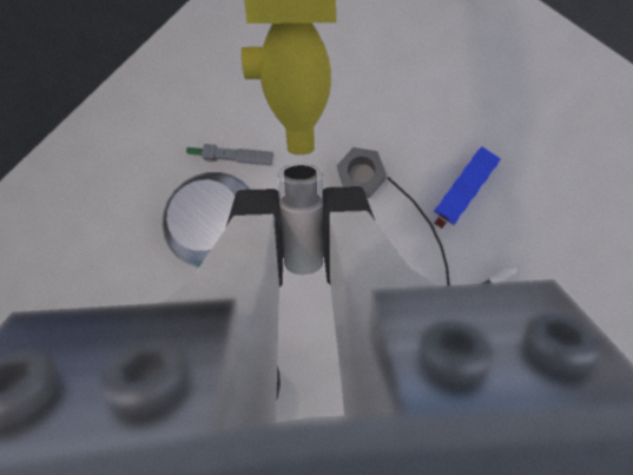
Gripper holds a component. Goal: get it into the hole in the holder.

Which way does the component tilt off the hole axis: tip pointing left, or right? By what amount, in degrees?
right, 2°

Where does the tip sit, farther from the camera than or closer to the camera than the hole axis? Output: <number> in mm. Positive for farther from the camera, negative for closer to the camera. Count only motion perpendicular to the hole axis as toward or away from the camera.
6

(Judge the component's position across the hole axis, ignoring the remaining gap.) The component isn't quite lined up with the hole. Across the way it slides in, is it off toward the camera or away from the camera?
away

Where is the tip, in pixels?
[301, 149]

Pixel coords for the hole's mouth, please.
[300, 172]

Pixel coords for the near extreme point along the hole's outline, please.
[300, 179]

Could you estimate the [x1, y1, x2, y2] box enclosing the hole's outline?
[283, 165, 316, 179]

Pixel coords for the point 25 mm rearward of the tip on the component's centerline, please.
[291, 15]

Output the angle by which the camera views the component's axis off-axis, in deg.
67°

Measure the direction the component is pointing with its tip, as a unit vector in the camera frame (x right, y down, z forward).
[-0.01, 0.83, 0.56]

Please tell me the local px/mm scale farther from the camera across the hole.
2.2

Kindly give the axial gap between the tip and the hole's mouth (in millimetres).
2 mm

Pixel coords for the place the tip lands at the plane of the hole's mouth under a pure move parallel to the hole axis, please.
[301, 159]

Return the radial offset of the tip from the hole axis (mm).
6 mm

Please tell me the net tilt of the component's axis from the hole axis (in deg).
2°
